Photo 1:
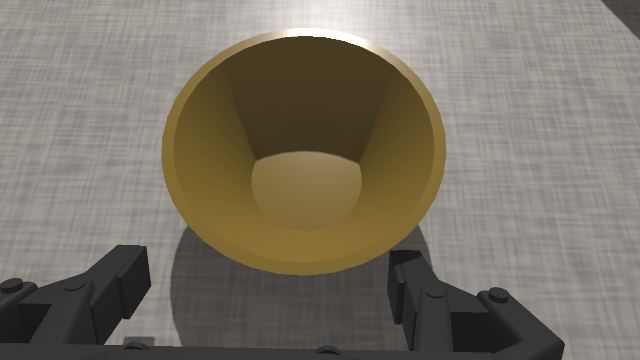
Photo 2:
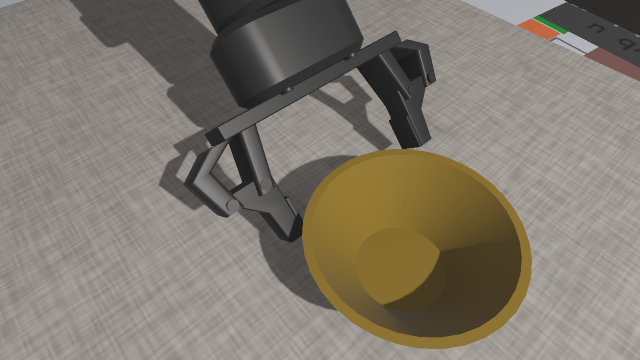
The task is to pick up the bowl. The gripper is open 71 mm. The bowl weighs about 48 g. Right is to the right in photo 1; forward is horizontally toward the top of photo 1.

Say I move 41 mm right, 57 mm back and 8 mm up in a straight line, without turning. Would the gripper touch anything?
No
